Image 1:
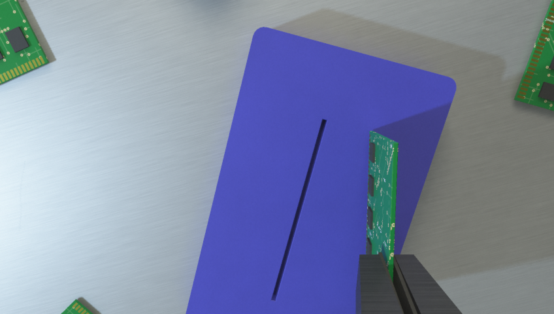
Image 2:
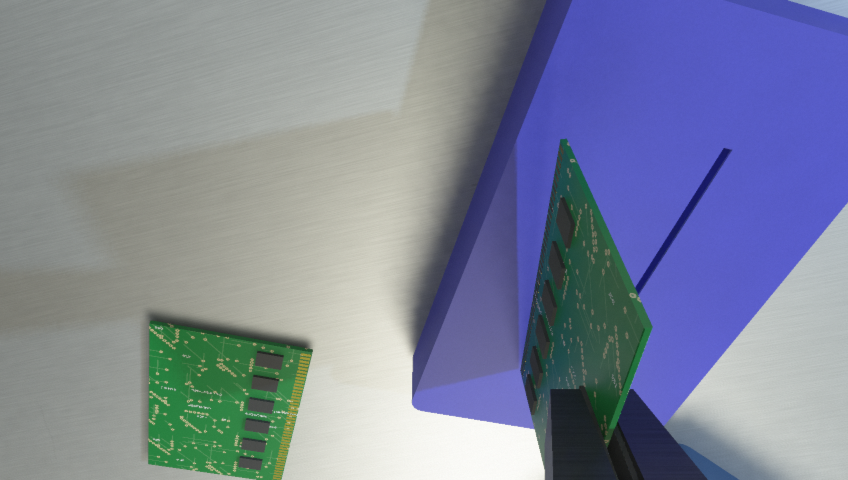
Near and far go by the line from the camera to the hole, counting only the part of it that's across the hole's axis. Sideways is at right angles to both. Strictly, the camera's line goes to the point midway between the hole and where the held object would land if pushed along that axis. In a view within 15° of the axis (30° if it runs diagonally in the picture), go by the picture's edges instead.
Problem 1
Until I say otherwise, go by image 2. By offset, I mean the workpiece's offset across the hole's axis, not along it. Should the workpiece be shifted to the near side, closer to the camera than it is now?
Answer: No

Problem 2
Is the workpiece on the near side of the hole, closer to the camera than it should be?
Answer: Yes

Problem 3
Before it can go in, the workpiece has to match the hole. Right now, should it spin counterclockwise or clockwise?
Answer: clockwise

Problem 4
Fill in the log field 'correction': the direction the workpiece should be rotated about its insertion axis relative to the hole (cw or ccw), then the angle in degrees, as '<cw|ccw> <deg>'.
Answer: cw 15

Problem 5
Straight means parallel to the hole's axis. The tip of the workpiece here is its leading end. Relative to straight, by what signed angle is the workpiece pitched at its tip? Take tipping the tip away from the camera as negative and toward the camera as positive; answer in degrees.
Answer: +6°

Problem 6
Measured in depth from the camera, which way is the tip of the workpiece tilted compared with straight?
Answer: Toward the camera

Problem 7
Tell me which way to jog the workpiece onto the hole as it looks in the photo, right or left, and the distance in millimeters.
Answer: Right, 27.9 millimeters

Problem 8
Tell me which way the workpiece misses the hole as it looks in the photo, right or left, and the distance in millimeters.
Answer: Left, 27.9 millimeters

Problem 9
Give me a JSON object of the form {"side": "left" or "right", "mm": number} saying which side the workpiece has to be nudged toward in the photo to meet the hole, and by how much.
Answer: {"side": "right", "mm": 27.9}

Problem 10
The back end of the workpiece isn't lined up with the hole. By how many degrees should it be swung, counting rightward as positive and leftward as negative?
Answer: -3°
